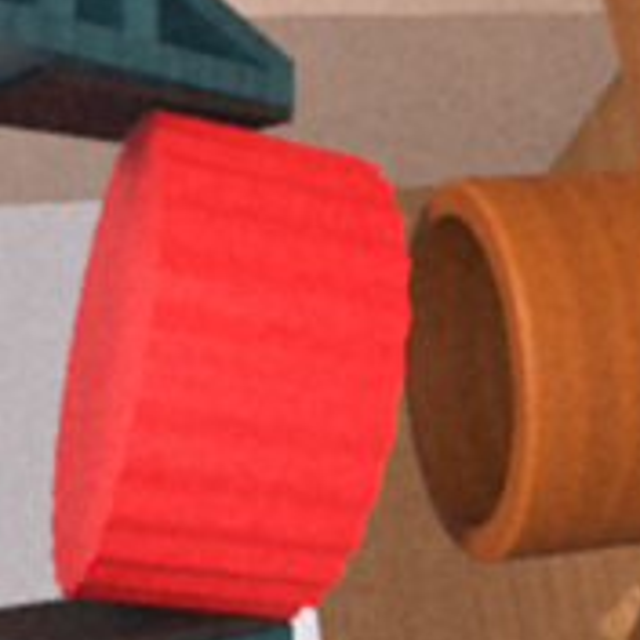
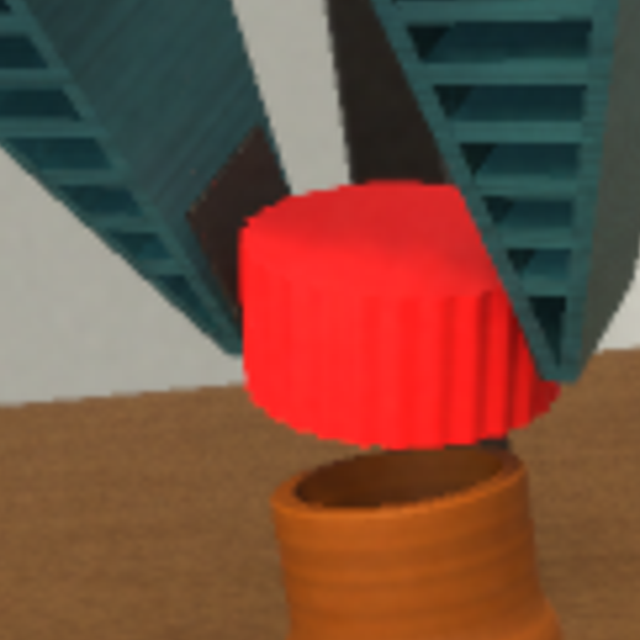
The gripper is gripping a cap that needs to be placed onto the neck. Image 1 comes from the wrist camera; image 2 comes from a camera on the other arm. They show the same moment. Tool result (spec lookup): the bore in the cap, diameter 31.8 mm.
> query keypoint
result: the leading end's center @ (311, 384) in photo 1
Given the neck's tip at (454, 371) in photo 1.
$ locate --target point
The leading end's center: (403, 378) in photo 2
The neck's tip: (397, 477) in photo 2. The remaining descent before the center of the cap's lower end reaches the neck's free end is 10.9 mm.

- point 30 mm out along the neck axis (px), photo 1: (74, 404)
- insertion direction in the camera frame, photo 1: [0.97, -0.08, 0.23]
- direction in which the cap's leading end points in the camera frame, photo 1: [0.93, 0.16, 0.34]
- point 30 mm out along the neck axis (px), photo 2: (362, 221)
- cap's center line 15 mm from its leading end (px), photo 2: (405, 257)
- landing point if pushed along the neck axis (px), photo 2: (415, 467)
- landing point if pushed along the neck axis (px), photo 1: (437, 374)
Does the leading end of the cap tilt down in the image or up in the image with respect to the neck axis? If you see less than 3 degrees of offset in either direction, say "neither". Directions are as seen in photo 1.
down
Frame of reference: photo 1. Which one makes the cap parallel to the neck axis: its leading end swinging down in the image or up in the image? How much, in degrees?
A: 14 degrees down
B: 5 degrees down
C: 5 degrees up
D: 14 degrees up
D
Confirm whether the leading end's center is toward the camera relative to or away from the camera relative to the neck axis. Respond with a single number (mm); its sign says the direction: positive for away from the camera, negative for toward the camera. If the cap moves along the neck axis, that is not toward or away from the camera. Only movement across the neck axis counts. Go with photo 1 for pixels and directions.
4.5
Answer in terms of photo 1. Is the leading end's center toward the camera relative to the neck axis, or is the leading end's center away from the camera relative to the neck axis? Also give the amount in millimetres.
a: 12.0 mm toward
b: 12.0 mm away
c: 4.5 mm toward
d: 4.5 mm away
d
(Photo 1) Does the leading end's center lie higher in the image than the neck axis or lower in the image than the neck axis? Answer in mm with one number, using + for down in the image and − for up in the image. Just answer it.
0.1
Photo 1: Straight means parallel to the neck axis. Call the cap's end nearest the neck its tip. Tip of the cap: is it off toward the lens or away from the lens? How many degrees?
Away from the lens, 7°
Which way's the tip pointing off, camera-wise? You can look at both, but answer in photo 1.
Away from the camera.
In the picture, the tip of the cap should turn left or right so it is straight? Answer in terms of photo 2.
right
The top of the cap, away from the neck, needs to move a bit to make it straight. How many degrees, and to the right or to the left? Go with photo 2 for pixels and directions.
8° to the left
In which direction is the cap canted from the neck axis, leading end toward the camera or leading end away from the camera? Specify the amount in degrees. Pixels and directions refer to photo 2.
away, 13 degrees
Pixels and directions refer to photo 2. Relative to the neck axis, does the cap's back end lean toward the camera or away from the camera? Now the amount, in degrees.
toward, 13 degrees
